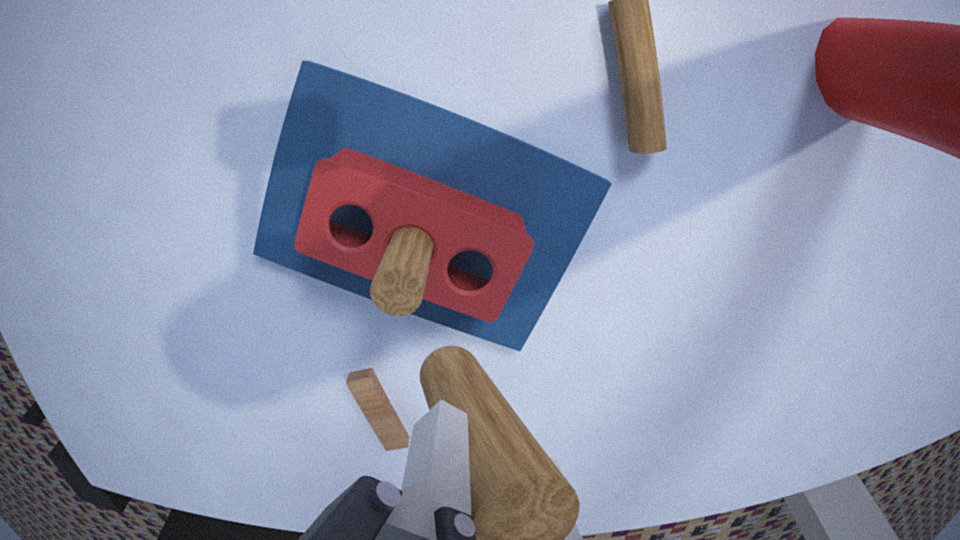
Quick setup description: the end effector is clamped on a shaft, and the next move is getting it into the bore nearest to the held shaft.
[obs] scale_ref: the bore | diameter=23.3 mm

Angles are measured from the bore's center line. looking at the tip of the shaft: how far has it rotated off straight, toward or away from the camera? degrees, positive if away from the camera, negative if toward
+19°

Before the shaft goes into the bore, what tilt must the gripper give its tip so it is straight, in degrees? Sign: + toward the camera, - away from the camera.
+19°

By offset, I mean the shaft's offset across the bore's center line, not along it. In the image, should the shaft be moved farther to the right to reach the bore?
Yes

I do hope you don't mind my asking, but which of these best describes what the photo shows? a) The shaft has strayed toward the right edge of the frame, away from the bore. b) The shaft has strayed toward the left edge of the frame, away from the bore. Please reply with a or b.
b

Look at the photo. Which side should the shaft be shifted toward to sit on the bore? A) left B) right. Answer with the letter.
B

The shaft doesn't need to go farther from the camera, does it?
No, it doesn't.

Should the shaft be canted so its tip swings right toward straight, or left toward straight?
Right

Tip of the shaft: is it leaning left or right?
Left.

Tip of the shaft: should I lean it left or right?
Right.
